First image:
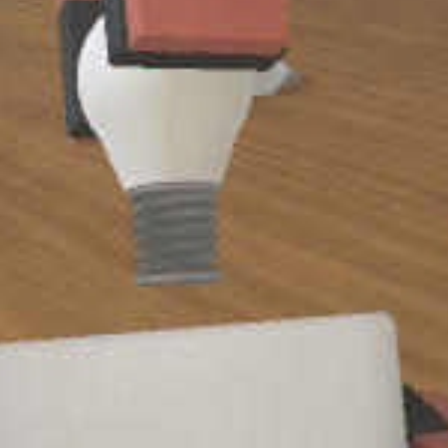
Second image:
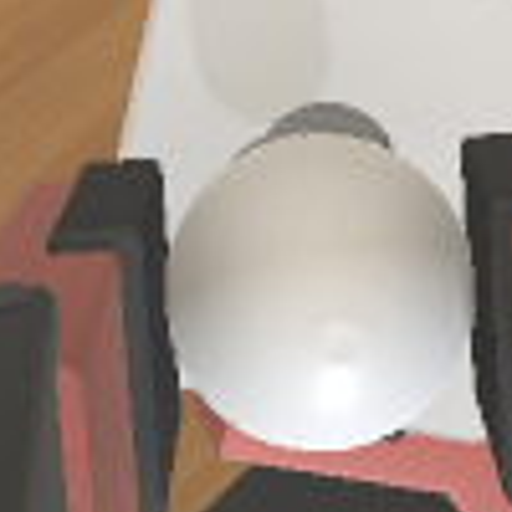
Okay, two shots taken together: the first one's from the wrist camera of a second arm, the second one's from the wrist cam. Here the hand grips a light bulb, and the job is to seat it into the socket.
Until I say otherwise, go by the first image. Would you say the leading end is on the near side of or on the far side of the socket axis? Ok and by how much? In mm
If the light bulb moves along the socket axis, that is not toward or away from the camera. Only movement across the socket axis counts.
far side, 4 mm
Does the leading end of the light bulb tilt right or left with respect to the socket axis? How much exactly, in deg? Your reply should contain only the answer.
left, 1°
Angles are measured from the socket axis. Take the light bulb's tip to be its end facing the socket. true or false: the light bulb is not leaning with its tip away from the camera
false
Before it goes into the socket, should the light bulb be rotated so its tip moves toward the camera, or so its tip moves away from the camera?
It should be rotated so its tip moves toward the camera.
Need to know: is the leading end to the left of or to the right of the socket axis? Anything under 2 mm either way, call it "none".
none
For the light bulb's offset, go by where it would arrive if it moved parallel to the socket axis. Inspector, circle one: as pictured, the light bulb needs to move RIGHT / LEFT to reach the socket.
Right
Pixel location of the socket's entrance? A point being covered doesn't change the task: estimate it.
(192, 337)
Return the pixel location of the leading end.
(178, 283)
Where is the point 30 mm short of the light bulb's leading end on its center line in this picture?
(165, 81)
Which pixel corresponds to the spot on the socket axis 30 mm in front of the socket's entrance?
(175, 130)
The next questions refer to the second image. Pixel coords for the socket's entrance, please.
(325, 172)
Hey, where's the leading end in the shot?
(284, 196)
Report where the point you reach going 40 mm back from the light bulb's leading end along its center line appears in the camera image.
(336, 330)
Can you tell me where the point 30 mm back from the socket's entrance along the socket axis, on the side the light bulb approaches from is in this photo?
(347, 257)
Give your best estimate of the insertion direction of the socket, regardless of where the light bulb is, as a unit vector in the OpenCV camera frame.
[-0.08, -0.13, 0.99]
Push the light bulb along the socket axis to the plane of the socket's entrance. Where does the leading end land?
(281, 175)
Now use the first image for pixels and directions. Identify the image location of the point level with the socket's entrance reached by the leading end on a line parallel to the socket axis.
(183, 339)
